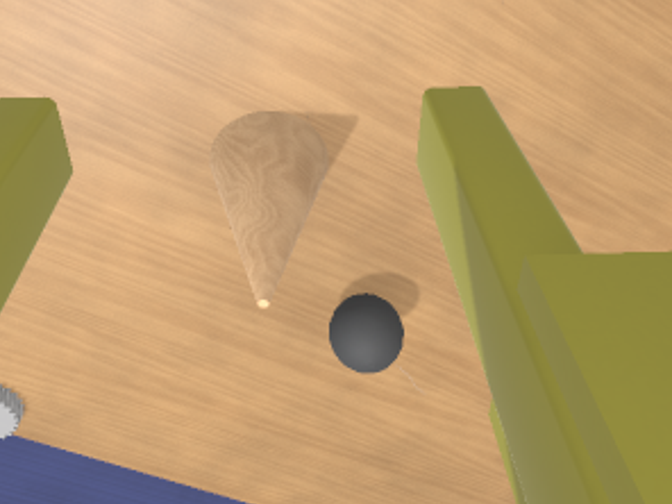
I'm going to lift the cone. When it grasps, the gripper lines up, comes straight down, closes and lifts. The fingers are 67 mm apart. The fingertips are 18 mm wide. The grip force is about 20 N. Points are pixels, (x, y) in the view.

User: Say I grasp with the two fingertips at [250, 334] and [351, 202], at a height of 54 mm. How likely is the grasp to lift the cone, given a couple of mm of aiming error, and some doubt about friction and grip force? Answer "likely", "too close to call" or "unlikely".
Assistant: too close to call
